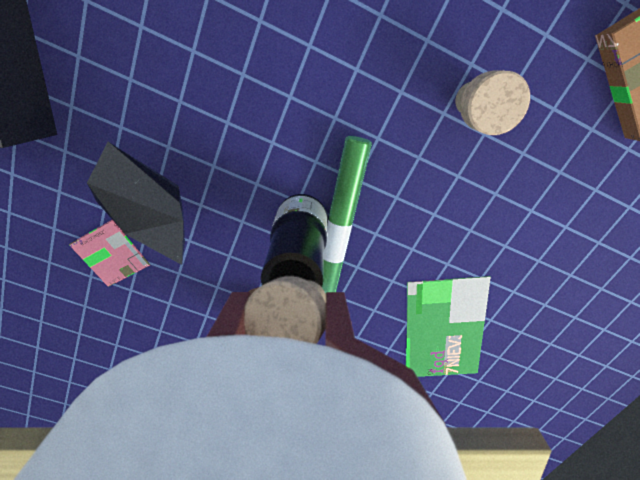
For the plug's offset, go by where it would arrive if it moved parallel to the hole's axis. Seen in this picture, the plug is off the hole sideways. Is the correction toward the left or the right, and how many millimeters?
Toward the left, 7.3 mm
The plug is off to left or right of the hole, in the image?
Right
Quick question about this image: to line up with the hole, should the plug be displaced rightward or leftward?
It should be displaced leftward.
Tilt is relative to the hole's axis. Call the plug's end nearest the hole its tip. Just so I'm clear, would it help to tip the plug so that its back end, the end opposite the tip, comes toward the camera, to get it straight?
No
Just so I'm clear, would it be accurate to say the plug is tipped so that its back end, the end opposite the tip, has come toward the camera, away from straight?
Yes
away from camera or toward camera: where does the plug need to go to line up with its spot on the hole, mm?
toward camera, 4.9 mm
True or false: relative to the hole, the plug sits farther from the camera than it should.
True
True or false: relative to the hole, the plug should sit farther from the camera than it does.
False
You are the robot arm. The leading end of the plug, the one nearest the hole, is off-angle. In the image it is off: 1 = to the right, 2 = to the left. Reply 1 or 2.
1
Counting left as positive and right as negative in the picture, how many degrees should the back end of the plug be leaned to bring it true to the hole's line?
-15.2°
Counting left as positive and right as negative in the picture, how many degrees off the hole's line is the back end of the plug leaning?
15.2°
